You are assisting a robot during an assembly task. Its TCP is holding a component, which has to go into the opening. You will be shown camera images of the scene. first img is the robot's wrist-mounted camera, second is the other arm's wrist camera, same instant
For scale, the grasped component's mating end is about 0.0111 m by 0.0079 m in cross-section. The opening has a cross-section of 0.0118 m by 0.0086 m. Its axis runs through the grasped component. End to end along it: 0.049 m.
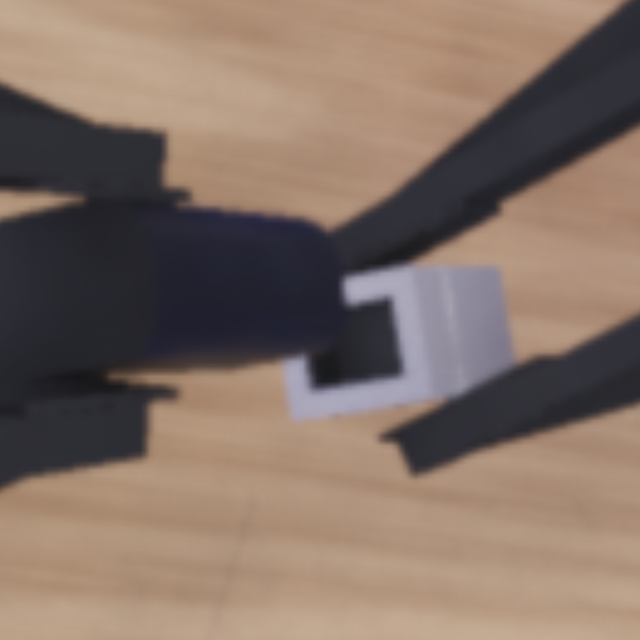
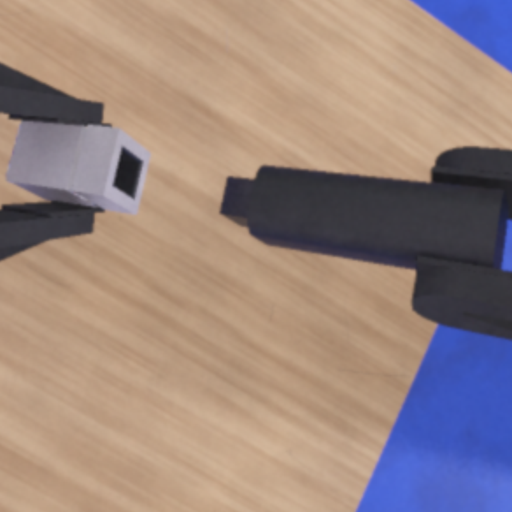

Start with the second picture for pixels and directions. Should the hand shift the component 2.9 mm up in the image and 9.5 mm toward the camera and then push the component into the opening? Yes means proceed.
No. That move goes the wrong way. Swing the component's tail end 5° away from the camera, pivoting on its tip. Shift the component 2.9 mm up in the image and 9.5 mm away from the camera. Then push it straight in.

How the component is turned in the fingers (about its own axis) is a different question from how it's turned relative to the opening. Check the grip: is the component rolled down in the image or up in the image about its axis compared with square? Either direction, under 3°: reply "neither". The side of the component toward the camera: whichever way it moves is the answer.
down
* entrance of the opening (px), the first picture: [350, 344]
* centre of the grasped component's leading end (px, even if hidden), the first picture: [290, 295]
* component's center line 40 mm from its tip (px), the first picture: [110, 290]
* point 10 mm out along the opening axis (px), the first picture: [311, 347]
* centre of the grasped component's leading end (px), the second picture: [232, 201]
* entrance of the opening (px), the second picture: [128, 173]
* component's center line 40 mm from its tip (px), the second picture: [443, 230]
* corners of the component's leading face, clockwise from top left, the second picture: [226, 176], [245, 190], [238, 225], [219, 213]
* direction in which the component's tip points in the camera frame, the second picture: [-0.83, -0.10, 0.54]
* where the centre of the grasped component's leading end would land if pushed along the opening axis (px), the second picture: [108, 183]
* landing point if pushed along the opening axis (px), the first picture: [408, 292]
